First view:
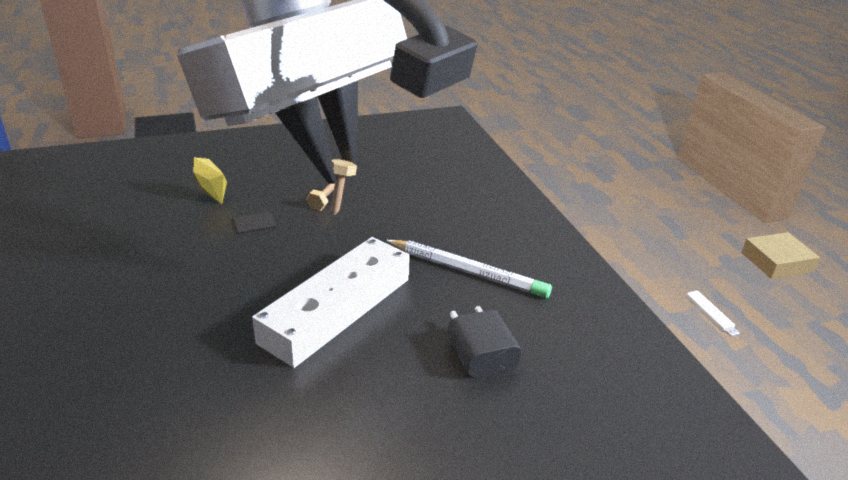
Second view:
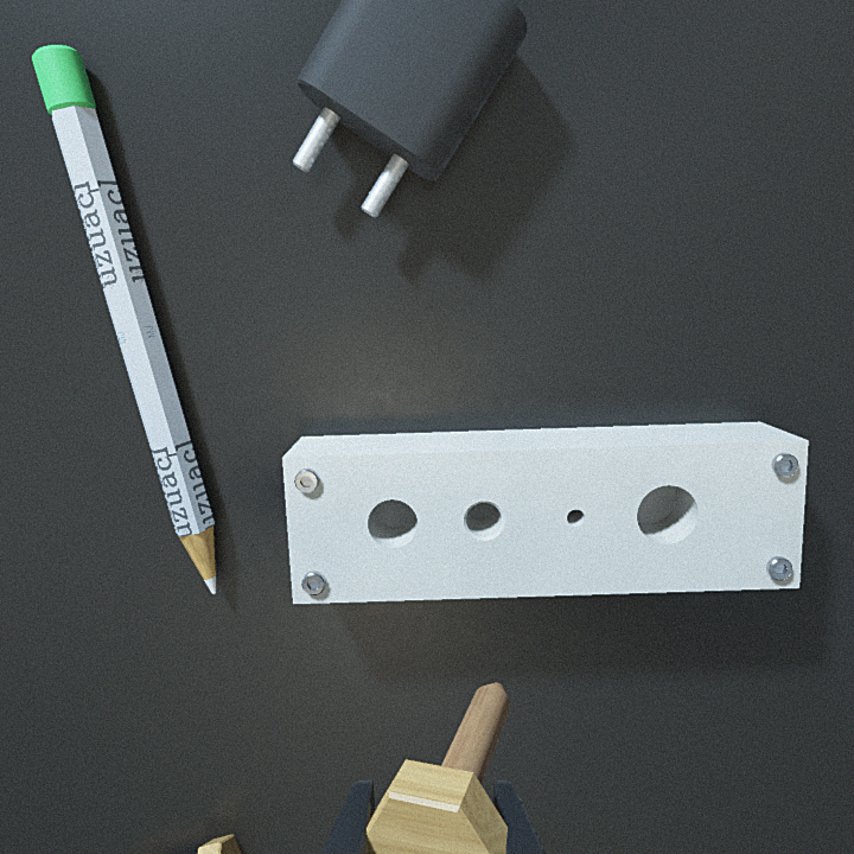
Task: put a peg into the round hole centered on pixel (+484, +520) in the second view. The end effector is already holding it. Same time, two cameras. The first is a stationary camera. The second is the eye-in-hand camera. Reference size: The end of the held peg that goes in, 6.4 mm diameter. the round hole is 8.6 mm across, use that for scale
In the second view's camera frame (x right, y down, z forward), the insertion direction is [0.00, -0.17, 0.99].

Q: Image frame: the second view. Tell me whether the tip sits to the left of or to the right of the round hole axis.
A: left
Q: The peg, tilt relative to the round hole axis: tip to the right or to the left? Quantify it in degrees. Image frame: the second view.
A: 19.6° right
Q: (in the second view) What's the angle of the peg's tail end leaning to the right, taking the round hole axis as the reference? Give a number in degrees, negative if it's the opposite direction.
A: -19.6
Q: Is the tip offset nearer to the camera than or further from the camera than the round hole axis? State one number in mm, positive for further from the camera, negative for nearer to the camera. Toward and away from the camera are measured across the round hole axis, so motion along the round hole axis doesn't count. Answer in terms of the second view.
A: 15.5
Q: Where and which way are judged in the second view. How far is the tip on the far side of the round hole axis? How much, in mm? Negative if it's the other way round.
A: 15.5
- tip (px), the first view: (334, 213)
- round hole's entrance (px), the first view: (351, 274)
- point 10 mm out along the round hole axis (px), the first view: (350, 263)
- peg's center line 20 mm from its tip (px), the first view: (339, 186)
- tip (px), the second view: (497, 689)
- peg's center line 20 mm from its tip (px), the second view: (464, 766)
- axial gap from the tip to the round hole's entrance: 44.8 mm
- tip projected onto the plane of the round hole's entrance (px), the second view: (480, 584)
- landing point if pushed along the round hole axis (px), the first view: (335, 265)
